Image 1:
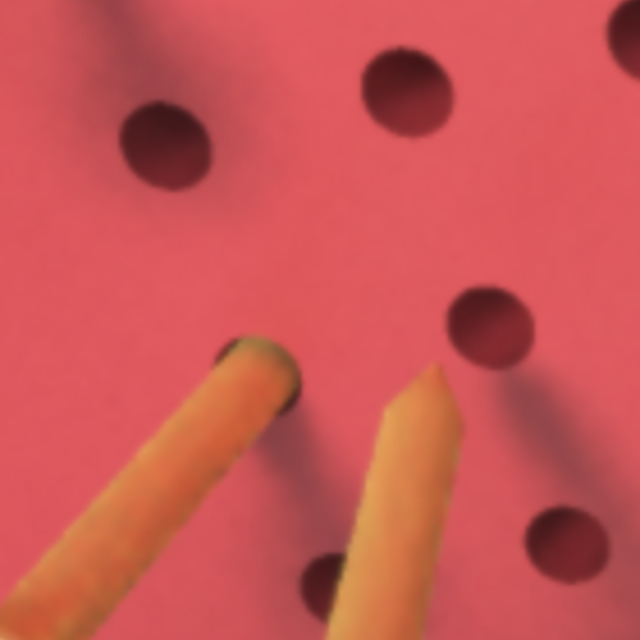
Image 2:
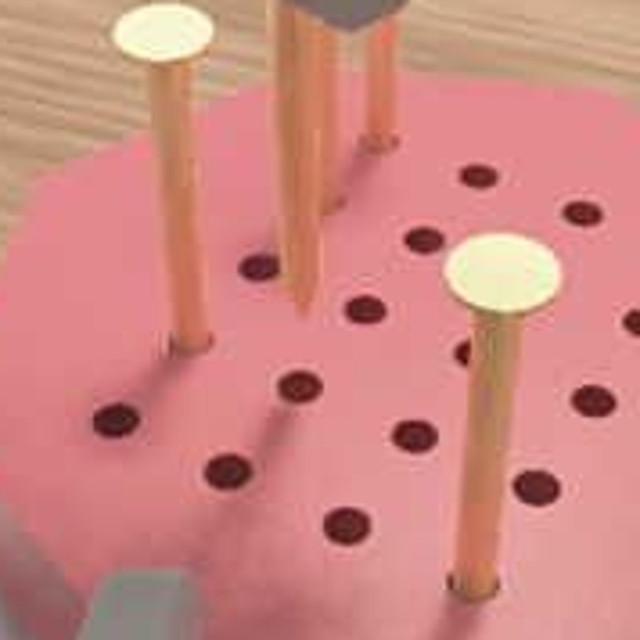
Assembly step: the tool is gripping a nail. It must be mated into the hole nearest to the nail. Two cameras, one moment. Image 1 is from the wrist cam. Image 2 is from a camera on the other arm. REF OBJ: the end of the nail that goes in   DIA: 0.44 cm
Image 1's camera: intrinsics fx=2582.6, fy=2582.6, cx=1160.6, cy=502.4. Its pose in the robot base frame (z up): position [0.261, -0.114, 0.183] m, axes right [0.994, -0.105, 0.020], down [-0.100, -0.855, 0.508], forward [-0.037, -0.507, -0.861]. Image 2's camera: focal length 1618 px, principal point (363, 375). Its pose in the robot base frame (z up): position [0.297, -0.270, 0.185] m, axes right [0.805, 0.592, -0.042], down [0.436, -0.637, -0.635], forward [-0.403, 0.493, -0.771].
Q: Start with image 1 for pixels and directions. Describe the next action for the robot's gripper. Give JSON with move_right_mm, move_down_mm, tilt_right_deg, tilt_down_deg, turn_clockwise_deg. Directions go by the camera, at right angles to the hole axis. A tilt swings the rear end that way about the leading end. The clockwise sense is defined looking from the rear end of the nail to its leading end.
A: {"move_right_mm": 0.6, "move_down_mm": 1.3, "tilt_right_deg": -7, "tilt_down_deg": -8, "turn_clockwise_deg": 0}
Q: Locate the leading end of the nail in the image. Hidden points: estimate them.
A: (436, 367)
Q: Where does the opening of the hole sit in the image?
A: (490, 327)
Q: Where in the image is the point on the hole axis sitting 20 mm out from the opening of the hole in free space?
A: (403, 457)
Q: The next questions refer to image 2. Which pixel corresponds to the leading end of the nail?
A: (302, 317)
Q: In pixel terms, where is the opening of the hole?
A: (300, 387)
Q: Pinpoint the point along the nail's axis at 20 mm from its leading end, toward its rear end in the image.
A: (298, 202)
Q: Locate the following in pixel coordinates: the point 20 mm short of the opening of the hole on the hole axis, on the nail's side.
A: (296, 257)
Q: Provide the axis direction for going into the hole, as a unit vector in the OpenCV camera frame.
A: [-0.01, 0.70, 0.71]
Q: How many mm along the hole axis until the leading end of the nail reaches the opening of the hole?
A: 10 mm
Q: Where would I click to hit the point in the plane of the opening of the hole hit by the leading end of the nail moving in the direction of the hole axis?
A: (303, 378)
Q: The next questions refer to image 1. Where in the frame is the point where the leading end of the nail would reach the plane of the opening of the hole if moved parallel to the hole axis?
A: (478, 308)
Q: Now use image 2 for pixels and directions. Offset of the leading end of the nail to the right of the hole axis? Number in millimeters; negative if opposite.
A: 0
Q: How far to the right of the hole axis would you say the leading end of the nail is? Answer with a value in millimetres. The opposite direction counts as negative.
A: 0
